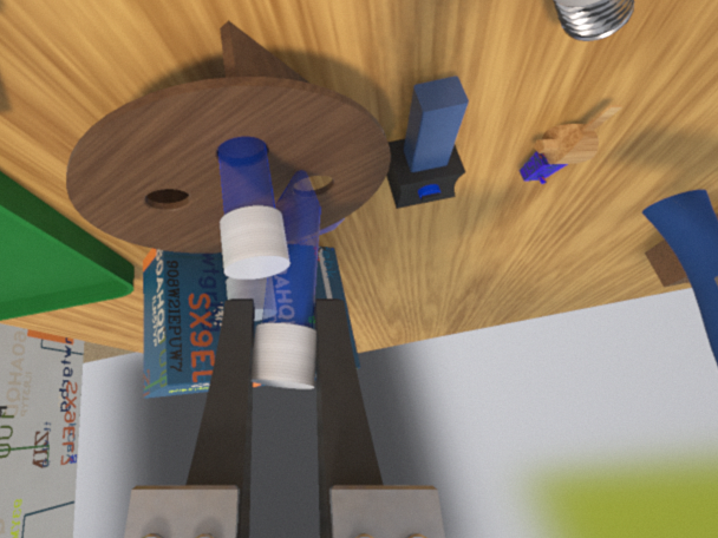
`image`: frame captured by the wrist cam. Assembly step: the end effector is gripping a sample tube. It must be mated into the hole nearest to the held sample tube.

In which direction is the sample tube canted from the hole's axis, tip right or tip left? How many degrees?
right, 14.0°
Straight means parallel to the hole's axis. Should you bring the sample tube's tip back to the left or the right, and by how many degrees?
The left, 14.0°
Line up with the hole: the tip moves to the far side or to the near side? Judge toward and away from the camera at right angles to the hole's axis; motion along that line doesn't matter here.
far side
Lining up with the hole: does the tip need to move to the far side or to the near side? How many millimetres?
far side, 10.4 mm
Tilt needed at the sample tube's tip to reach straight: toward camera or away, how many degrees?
Toward, 2.4°
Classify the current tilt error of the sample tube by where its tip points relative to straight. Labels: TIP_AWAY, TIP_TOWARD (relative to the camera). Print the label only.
TIP_AWAY
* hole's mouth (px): (313, 187)
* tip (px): (301, 172)
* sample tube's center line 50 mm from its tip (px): (283, 369)
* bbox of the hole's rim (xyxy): [292, 176, 334, 197]
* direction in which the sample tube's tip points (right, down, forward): [0.10, -0.88, 0.47]
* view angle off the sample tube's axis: 58.4°
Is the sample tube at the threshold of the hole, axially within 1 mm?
yes
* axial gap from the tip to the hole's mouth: 0.5 mm
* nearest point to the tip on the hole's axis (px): (313, 188)
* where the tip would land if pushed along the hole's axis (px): (301, 171)
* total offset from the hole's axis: 10.7 mm
